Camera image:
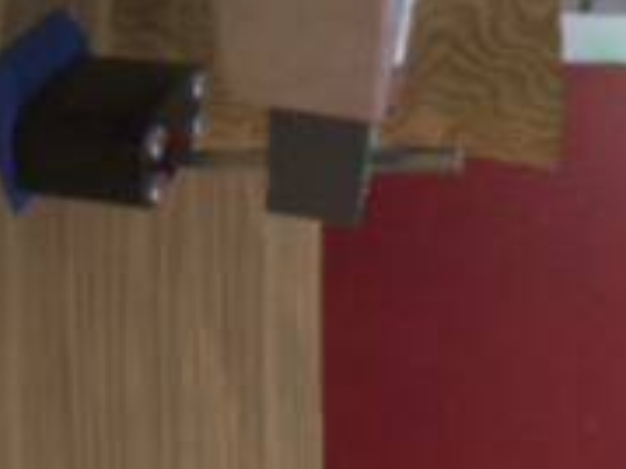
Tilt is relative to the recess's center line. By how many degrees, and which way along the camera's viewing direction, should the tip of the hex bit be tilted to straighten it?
19° toward the camera

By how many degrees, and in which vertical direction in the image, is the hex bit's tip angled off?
8° down

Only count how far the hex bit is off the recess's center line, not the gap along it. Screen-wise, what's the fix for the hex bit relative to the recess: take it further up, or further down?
Take it further up on the screen.
